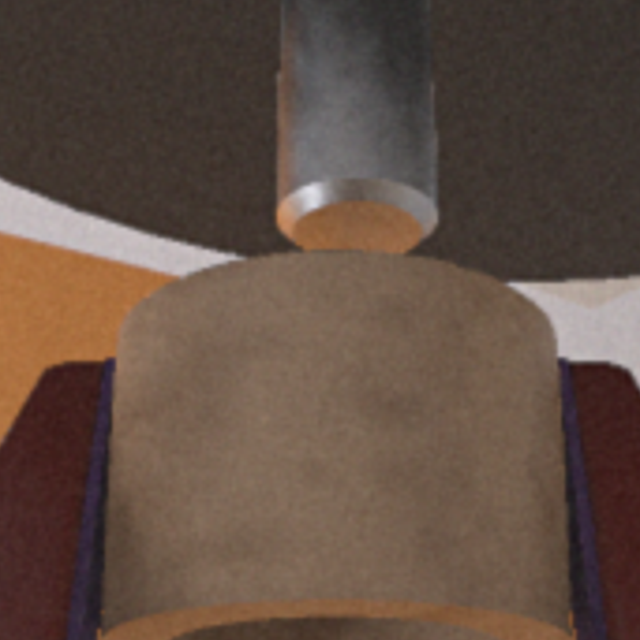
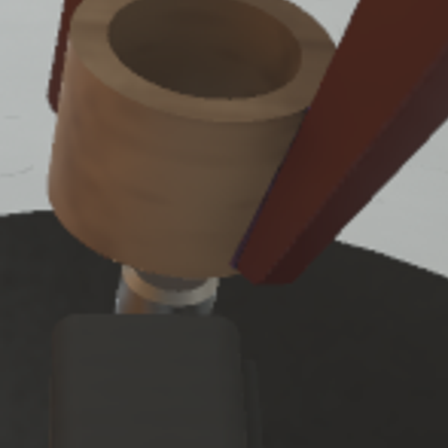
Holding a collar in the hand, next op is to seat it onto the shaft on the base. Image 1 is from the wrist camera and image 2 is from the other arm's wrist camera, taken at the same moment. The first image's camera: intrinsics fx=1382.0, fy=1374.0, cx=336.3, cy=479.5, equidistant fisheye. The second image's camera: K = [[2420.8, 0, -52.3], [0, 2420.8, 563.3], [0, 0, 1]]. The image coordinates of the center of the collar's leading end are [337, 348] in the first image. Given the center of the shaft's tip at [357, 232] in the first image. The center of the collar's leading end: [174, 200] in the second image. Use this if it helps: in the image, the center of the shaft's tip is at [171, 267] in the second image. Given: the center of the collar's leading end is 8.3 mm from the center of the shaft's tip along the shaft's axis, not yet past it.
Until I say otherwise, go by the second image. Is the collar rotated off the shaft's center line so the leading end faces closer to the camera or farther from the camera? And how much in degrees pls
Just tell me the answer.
0°
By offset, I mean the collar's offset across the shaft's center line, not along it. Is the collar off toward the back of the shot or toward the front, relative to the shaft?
Toward the back
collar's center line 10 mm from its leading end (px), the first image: [336, 497]
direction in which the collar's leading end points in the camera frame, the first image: [0.00, -0.95, 0.31]
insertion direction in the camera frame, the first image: [0.00, -0.95, 0.31]
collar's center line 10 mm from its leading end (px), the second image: [189, 123]
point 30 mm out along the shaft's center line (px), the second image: [218, 33]
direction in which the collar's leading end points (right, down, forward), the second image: [-0.09, 0.71, 0.70]
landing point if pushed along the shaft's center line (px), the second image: [162, 261]
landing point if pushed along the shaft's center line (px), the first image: [337, 234]
